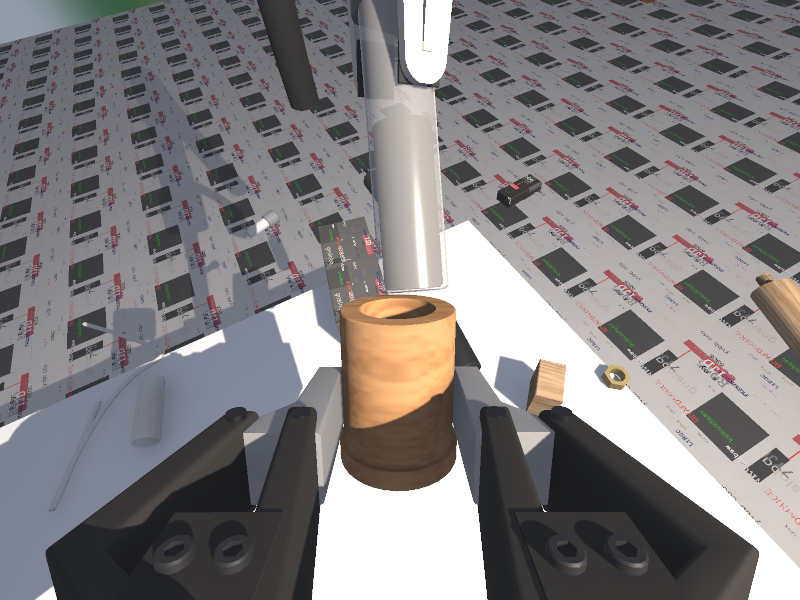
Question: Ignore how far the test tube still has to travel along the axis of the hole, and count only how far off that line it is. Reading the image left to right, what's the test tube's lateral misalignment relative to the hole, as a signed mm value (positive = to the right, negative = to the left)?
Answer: +5.2 mm

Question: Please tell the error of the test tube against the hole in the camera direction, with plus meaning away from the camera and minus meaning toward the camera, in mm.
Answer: +7.9 mm

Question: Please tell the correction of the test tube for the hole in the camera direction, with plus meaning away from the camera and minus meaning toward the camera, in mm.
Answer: -7.9 mm

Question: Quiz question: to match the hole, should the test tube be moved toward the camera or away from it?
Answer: Toward it

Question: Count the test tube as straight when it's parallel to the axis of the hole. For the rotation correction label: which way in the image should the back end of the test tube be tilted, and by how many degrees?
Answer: Right, 4°

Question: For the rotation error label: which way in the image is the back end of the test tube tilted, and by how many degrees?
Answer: Left, 4°

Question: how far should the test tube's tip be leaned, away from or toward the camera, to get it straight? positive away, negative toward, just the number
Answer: +12°
